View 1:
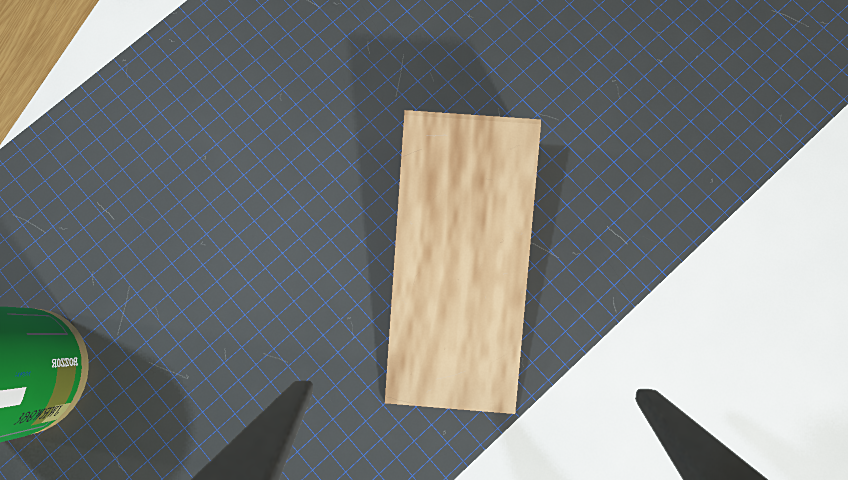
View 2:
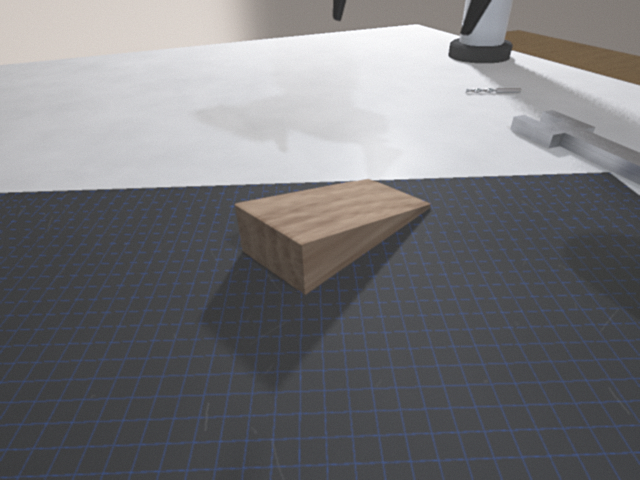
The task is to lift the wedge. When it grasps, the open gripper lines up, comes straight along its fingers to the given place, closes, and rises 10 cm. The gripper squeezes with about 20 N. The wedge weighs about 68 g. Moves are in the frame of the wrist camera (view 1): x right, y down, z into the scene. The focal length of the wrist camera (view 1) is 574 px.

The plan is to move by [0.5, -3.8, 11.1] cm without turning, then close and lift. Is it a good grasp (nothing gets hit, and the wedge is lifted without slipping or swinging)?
Yes.

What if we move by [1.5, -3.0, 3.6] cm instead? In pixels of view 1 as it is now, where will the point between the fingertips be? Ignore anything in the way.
[514, 260]

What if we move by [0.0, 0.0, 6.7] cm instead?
[457, 341]
